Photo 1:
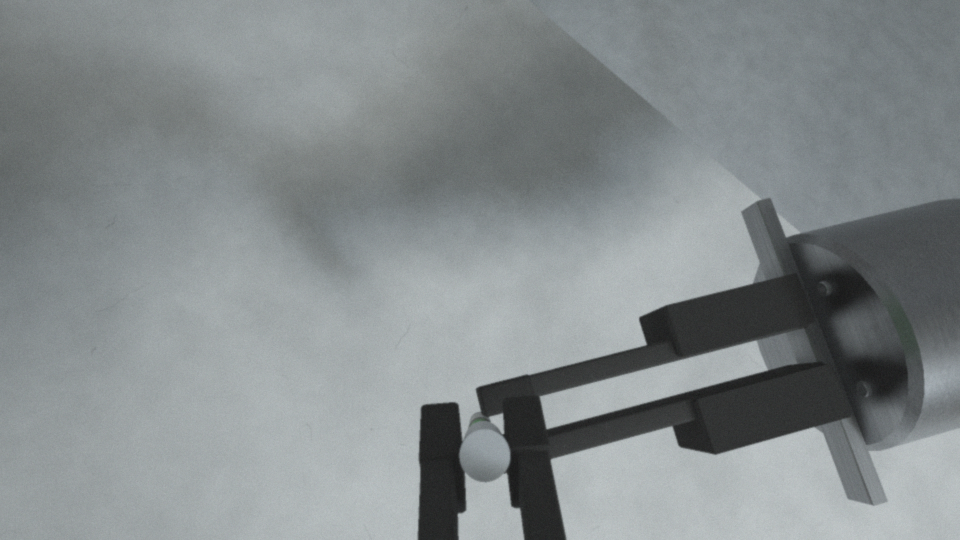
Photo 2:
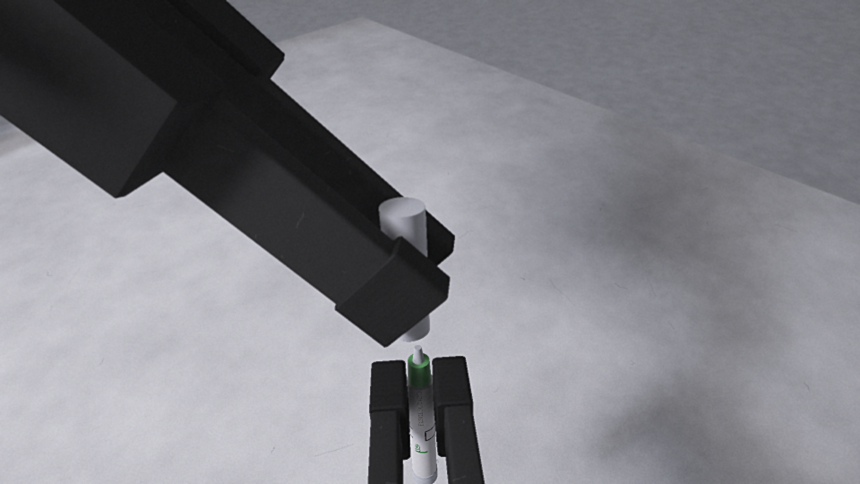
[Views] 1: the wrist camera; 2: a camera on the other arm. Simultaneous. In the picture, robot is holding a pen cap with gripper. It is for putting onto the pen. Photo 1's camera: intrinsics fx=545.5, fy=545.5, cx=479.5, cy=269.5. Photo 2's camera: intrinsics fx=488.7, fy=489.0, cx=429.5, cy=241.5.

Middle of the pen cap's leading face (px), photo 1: (483, 440)
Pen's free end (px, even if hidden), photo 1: (480, 432)
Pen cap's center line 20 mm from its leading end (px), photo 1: (484, 447)
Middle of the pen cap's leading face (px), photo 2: (410, 329)
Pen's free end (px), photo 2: (417, 347)
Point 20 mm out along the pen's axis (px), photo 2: (414, 291)
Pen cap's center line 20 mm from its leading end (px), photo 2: (406, 270)
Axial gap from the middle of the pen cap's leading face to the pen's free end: 7 mm
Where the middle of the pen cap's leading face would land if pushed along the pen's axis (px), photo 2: (411, 348)
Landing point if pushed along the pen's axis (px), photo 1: (483, 438)

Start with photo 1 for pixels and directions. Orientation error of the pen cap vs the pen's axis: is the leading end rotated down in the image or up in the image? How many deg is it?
0 degrees

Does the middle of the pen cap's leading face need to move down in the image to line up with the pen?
No

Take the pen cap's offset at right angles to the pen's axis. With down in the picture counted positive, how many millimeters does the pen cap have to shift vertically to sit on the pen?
-2 mm
